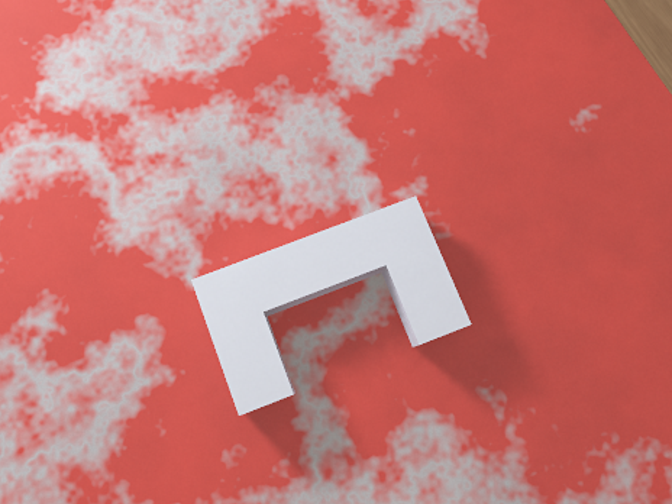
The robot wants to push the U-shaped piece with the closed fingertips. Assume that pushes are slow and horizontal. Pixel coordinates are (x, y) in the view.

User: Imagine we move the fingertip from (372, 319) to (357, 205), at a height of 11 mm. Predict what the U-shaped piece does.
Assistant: It slides, and turns counterclockwise by about 30° (seen from above).

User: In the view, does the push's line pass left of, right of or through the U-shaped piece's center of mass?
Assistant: Right of it

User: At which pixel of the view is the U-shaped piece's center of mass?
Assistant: (325, 292)

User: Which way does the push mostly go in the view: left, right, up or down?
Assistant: up
